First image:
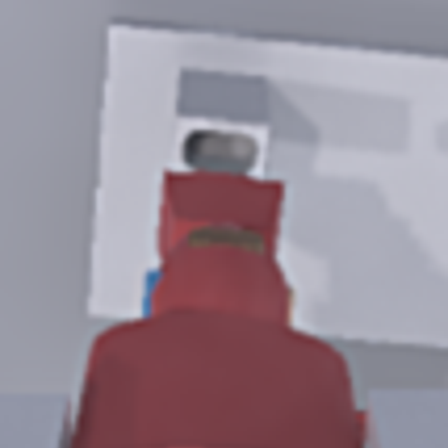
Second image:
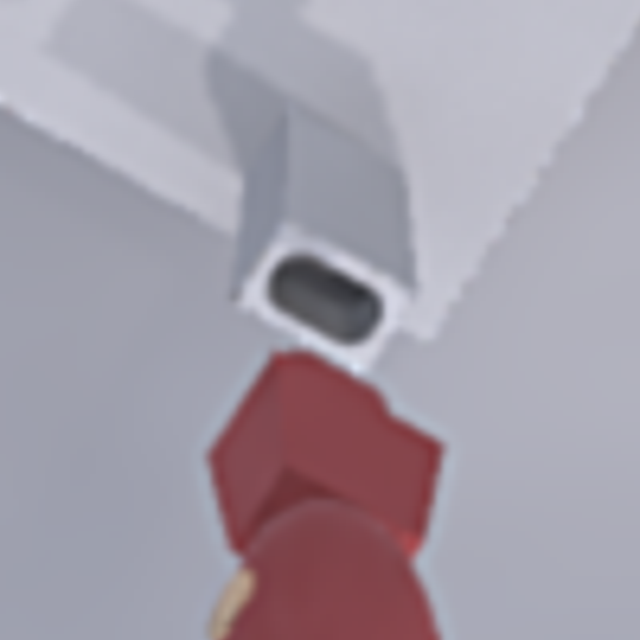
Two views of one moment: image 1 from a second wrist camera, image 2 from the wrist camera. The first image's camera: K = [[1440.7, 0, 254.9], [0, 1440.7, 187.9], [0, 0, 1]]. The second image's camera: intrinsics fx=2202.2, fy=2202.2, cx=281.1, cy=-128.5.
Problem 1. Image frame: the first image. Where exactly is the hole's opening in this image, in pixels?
(220, 152)
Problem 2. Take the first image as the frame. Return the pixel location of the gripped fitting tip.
(220, 192)
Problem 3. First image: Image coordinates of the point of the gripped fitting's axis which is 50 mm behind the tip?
(219, 377)
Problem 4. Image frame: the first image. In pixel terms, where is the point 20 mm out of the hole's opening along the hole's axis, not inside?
(220, 200)
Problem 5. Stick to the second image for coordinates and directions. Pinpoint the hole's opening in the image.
(324, 299)
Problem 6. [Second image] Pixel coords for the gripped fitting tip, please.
(325, 396)
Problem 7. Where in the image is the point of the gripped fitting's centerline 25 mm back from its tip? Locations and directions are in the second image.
(327, 580)
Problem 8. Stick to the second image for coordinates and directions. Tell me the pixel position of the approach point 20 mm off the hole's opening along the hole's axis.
(325, 416)
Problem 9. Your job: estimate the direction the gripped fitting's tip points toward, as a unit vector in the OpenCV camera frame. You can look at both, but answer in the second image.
[0.01, -0.23, 0.97]
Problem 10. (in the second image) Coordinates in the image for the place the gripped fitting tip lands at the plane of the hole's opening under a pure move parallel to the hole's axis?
(324, 299)
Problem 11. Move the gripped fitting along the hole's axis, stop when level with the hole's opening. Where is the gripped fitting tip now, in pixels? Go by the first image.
(220, 152)
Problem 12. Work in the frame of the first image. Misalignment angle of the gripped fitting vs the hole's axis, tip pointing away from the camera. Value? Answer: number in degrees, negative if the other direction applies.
0
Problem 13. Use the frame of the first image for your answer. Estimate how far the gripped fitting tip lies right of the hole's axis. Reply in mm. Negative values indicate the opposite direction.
0.0
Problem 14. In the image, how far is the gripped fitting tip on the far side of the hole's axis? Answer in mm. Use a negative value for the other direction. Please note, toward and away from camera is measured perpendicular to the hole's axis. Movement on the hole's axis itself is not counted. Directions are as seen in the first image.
0.0
